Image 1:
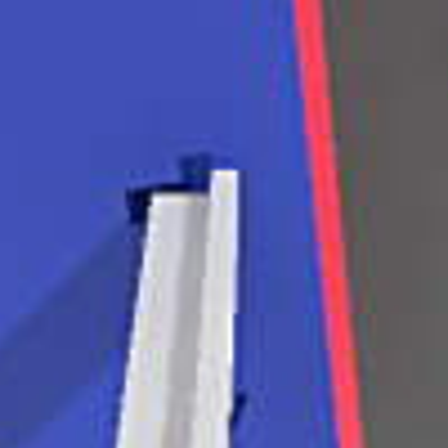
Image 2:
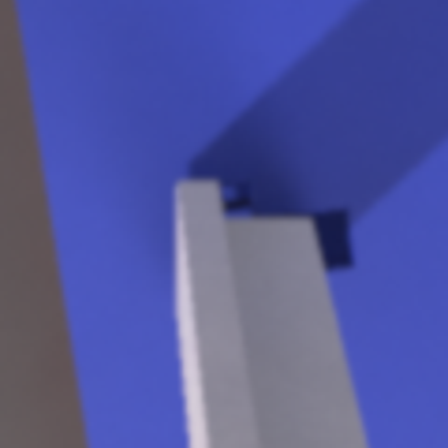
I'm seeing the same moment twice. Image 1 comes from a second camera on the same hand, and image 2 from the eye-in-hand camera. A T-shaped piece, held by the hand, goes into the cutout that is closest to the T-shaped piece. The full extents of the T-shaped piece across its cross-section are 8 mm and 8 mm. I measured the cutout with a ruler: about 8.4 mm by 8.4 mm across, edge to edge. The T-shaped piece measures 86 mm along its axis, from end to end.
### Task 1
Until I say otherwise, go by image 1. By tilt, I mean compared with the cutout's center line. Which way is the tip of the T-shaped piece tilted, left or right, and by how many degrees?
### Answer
Right, 3 degrees
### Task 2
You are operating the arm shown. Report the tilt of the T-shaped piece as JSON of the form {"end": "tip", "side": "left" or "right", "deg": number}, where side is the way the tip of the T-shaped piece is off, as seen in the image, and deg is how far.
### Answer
{"end": "tip", "side": "right", "deg": 3}
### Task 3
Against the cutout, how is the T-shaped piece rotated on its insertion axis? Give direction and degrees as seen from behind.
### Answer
Clockwise 8°
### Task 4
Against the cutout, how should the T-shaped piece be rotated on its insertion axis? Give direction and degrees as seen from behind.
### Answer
Anticlockwise 8°
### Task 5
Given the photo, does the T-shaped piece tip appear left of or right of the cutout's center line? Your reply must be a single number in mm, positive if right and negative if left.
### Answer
2.2
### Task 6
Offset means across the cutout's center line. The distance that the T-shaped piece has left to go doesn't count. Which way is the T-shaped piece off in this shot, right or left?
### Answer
It's off to the right.
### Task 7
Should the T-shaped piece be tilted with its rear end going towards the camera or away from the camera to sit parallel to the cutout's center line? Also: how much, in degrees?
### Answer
away, 1°
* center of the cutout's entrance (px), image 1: [171, 203]
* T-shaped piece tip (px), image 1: [195, 209]
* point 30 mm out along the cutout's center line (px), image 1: [174, 356]
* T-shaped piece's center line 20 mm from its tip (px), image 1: [186, 303]
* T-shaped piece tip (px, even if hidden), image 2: [243, 240]
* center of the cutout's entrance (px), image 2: [280, 247]
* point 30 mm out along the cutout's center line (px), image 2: [289, 442]
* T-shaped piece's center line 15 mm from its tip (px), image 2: [259, 332]
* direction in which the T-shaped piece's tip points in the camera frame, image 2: [-0.08, -0.35, 0.94]
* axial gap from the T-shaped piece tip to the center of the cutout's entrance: 0.4 mm
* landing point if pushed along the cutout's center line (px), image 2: [243, 238]
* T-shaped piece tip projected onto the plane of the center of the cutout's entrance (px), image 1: [195, 207]
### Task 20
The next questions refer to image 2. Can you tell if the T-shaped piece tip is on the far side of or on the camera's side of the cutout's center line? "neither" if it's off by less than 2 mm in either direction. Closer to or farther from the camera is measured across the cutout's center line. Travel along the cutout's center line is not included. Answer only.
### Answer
neither
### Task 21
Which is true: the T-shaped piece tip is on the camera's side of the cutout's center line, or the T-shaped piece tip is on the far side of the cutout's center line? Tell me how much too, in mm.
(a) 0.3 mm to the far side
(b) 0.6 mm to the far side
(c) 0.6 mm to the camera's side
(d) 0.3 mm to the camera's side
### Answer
c
